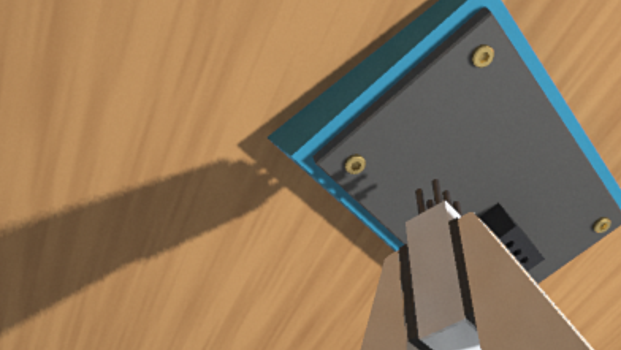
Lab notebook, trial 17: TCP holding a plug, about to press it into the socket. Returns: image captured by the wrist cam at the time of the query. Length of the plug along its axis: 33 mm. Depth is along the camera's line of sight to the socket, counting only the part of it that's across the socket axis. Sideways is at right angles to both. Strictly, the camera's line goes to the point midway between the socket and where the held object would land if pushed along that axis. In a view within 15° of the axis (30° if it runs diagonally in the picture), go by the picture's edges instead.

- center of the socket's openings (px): (510, 258)
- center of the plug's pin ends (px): (437, 197)
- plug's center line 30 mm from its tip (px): (460, 332)
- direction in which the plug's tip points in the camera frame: [0.00, -0.76, 0.65]
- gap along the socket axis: 6.2 mm
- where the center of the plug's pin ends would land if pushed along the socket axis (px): (426, 179)
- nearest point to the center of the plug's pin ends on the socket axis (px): (523, 276)
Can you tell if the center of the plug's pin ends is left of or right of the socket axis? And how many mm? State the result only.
left, 5.1 mm
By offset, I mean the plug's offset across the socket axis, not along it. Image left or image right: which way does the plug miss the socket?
Image left
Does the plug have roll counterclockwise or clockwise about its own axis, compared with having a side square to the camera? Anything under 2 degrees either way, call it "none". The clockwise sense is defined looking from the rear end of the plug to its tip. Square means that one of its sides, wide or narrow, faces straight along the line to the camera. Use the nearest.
counterclockwise
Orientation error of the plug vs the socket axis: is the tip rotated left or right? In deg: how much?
right, 16 degrees
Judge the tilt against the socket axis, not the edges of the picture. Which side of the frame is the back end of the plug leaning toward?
Left
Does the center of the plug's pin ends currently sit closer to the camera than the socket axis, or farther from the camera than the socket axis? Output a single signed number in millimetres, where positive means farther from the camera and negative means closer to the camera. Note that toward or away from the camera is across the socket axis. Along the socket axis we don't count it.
-32.3
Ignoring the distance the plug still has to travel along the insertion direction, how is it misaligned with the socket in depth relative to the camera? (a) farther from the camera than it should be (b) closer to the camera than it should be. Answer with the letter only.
b
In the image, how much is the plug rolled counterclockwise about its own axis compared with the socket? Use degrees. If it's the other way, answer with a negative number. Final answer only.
1
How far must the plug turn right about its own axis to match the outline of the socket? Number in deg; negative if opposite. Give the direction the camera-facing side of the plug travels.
1
